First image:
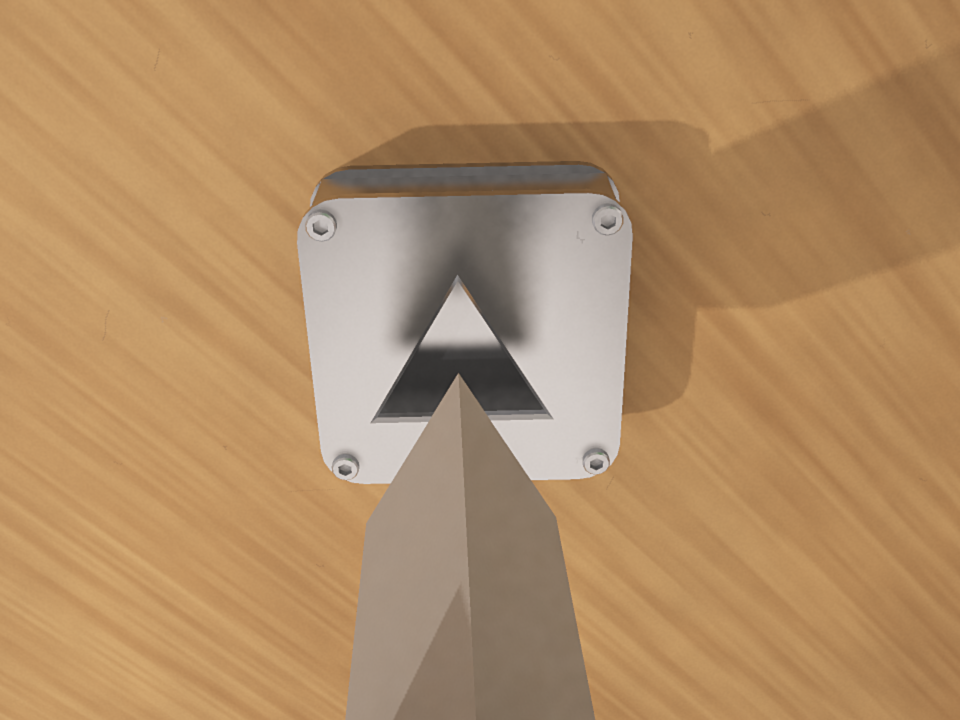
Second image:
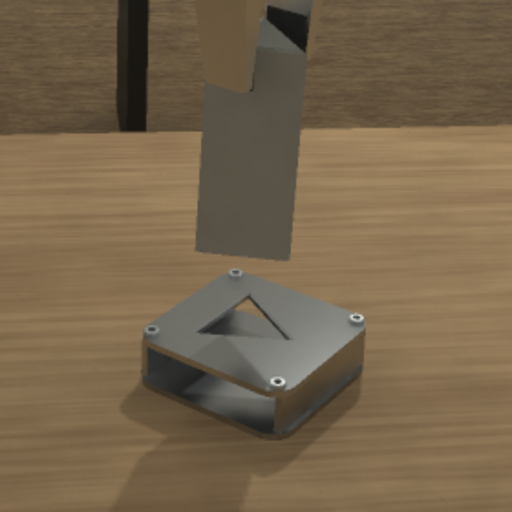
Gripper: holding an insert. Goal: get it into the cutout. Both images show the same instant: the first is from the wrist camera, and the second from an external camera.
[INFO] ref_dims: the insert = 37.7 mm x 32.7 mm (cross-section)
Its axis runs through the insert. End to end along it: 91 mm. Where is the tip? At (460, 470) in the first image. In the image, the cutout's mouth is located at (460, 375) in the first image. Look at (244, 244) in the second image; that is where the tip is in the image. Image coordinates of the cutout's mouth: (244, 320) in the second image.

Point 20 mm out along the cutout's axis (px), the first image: (460, 422)
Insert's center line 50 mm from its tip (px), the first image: (468, 650)
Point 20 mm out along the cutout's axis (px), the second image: (246, 277)
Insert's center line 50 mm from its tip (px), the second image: (252, 133)
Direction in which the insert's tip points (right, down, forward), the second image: [-0.06, 0.93, 0.37]
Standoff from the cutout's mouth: 34.4 mm
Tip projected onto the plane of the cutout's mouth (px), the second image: (241, 319)
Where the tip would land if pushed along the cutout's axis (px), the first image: (460, 381)
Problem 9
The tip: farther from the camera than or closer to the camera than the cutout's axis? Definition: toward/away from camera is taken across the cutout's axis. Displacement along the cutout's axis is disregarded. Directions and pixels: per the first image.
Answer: Farther
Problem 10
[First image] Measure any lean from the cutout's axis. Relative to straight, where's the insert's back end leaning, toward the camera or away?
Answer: It's leaning toward the camera.
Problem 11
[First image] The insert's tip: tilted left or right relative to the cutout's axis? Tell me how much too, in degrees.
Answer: Left, 2°
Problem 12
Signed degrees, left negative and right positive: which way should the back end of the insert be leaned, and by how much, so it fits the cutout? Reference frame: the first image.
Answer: -2°
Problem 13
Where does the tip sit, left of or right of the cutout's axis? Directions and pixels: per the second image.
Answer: Left
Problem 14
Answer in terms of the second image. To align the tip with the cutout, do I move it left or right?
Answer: Right
